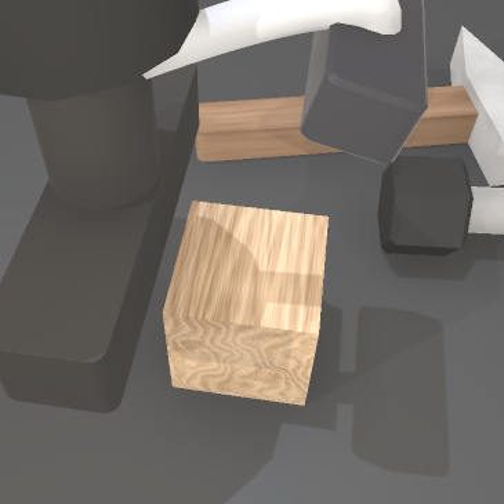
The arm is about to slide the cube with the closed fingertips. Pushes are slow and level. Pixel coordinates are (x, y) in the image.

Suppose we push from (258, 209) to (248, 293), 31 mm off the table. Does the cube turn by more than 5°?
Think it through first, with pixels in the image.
In the image, it goes mostly down.
The center of mass is at (248, 303).
The push's line passes through the center of mass.
Pushing down, through the center of mass, slides it with almost no turn.
Answer: No
